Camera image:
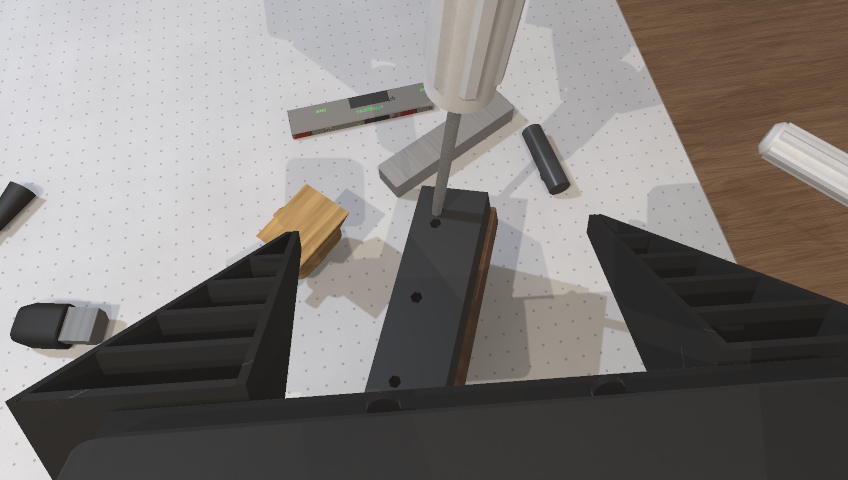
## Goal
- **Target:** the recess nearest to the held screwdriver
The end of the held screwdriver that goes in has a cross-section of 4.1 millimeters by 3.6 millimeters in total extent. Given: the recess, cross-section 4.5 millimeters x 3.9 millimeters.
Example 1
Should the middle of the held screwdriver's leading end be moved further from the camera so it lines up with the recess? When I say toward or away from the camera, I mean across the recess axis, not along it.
no
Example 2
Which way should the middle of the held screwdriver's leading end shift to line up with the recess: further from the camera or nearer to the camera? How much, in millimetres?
nearer, 4.3 mm
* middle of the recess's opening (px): (435, 223)
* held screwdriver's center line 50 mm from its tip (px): (450, 134)
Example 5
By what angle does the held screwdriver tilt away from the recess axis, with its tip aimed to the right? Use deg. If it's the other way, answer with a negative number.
-13.5
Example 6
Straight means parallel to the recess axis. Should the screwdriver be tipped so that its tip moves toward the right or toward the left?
Its tip should move toward the right.
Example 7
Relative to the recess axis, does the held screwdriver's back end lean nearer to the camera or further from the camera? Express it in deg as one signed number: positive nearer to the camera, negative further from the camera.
+6.1
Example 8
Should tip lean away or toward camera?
toward
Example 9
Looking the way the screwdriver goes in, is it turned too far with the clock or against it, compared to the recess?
With it
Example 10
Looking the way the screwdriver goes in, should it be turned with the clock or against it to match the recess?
Against it
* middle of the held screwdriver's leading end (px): (436, 212)
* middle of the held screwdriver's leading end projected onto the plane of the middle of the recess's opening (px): (436, 212)
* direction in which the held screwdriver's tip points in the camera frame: [-0.08, 0.44, 0.90]
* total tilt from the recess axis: 14.8°
